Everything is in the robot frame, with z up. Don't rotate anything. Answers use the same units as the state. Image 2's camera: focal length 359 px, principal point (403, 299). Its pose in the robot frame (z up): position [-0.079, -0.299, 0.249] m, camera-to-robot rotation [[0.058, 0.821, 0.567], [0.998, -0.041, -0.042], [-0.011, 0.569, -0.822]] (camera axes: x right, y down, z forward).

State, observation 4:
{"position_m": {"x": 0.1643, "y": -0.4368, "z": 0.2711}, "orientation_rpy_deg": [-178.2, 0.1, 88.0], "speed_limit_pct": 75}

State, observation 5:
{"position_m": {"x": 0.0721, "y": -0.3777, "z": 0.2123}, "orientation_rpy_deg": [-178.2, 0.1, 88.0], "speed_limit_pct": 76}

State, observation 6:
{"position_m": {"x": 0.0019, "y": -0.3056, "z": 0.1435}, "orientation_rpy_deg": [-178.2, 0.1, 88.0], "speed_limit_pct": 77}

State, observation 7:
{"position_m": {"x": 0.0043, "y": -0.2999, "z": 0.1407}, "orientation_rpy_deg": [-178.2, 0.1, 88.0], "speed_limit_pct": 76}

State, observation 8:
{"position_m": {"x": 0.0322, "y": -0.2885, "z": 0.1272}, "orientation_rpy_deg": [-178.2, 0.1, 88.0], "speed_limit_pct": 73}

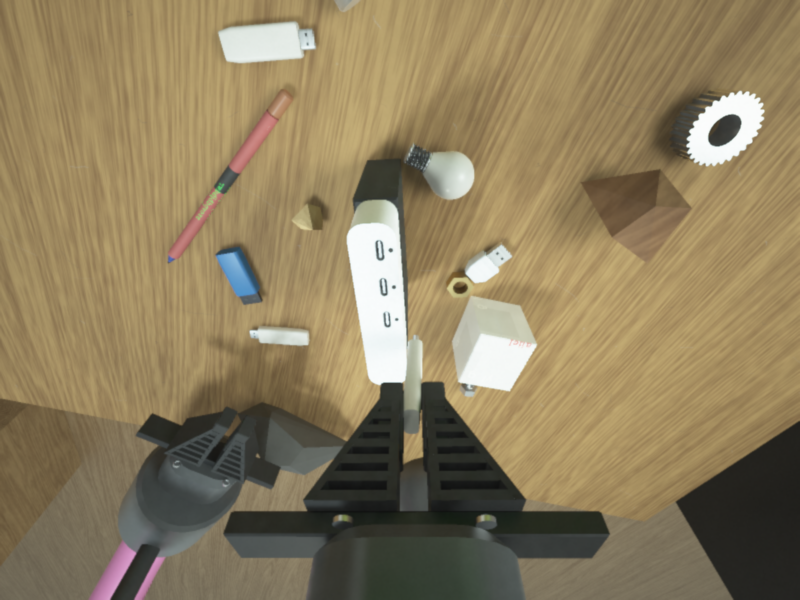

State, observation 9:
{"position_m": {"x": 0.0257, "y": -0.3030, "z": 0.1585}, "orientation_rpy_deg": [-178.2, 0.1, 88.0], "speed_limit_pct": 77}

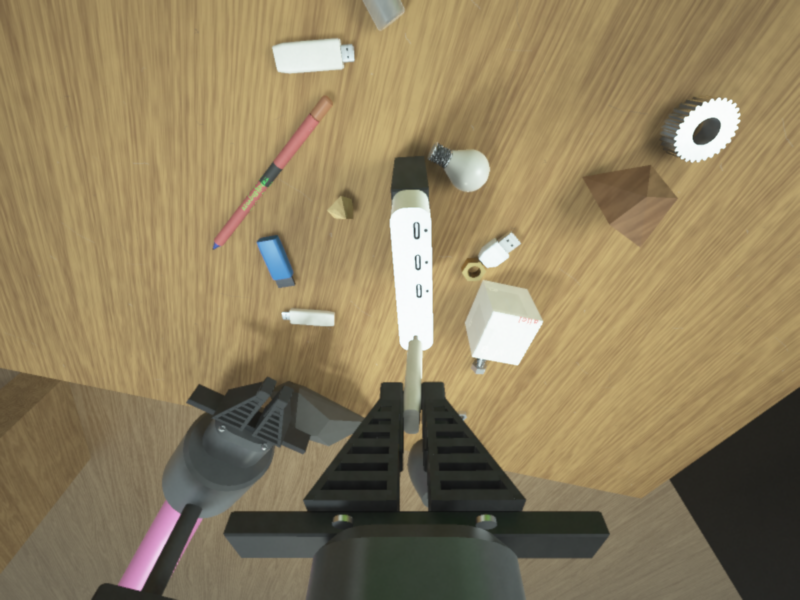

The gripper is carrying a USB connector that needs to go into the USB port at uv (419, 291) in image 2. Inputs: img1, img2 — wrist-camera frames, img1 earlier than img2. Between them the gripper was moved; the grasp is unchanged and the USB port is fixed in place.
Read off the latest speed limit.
77%

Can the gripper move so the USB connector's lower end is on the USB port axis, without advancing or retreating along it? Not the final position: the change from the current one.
{"x": -0.0054, "y": 0.0024, "z": 0.0000}

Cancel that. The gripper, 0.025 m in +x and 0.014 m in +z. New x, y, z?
{"x": 0.0507, "y": -0.3030, "z": 0.1725}
